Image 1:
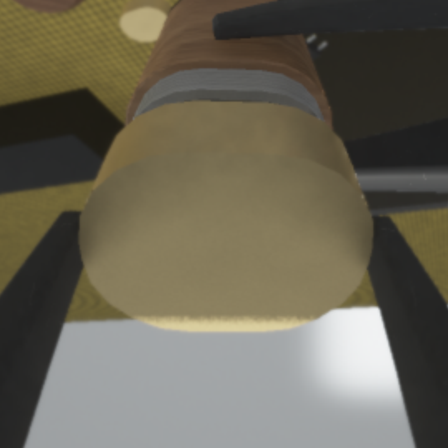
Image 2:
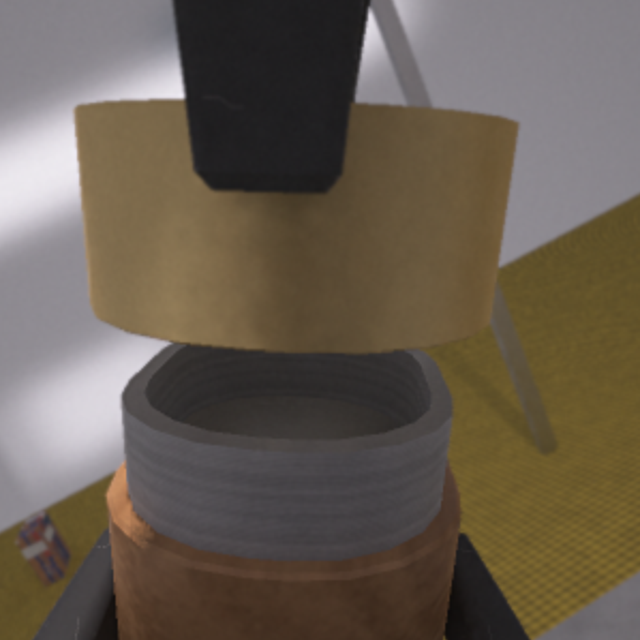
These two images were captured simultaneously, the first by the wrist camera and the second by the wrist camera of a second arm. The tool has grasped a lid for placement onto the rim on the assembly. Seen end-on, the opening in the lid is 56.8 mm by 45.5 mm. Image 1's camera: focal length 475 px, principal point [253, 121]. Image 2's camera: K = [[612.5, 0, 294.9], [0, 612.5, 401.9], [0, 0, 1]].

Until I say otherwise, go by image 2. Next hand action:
It's lined up and straight, so push it straight on.

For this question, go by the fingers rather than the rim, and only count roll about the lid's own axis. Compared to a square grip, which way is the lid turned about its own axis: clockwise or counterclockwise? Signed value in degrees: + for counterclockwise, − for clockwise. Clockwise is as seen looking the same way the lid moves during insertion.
0
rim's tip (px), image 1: [228, 164]
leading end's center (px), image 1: [229, 190]
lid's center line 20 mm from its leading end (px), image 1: [227, 248]
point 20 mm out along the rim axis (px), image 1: [227, 213]
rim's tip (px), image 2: [293, 371]
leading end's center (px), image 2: [295, 293]
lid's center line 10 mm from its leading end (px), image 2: [298, 218]
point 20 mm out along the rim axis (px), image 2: [297, 229]
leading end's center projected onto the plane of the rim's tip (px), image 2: [293, 371]
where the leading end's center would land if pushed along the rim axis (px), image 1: [229, 164]
